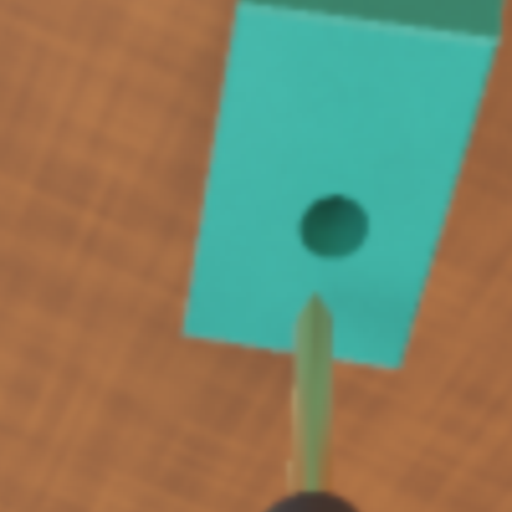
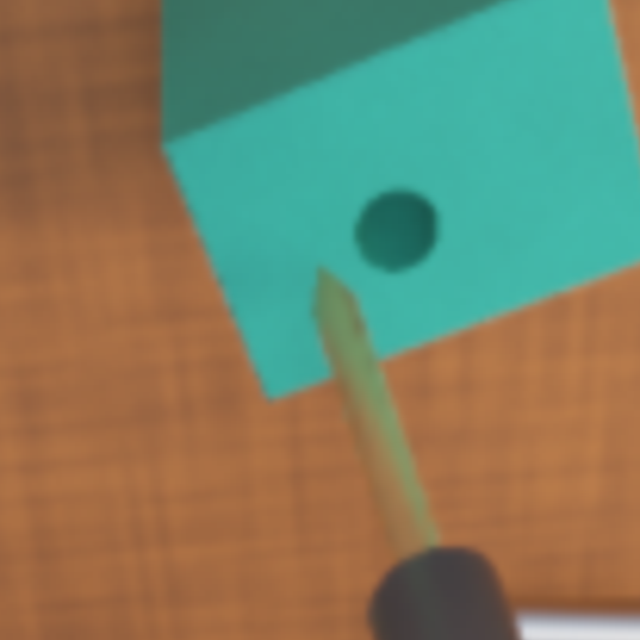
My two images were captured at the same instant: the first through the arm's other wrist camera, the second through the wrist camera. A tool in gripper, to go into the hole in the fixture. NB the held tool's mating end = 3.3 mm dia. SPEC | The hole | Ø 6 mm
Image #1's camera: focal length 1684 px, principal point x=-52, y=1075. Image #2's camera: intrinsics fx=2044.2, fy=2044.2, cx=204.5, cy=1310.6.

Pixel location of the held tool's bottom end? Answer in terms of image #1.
x=315, y=294

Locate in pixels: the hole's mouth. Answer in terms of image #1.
x=333, y=228

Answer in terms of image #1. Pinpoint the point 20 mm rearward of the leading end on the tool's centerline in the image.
x=312, y=419

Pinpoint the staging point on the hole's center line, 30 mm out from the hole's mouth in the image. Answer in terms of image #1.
x=296, y=460

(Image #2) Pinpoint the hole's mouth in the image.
x=397, y=231

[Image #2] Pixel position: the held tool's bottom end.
x=321, y=268

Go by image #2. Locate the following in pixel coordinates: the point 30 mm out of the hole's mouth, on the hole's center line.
x=429, y=496

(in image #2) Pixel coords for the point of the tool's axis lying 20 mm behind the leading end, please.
x=379, y=440

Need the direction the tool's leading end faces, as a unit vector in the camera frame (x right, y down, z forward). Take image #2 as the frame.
[-0.16, -0.84, 0.52]

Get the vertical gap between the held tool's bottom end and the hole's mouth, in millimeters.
1.4

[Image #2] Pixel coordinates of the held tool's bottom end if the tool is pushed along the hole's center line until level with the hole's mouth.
x=320, y=257

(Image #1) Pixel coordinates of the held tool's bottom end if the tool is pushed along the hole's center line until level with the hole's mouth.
x=316, y=285

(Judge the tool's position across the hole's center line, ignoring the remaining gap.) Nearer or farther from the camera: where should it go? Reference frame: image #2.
nearer

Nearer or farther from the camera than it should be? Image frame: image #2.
farther

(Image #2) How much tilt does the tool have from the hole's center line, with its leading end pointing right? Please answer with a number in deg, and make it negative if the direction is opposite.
-8

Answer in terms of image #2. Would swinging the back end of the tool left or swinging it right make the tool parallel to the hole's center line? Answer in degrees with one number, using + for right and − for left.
-8

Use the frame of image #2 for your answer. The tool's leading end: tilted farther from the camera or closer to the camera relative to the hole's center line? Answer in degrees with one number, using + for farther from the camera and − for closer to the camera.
-2

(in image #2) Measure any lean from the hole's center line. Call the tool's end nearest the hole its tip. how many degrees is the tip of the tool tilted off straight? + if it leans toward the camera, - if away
+2°

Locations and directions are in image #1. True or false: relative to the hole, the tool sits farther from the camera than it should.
True
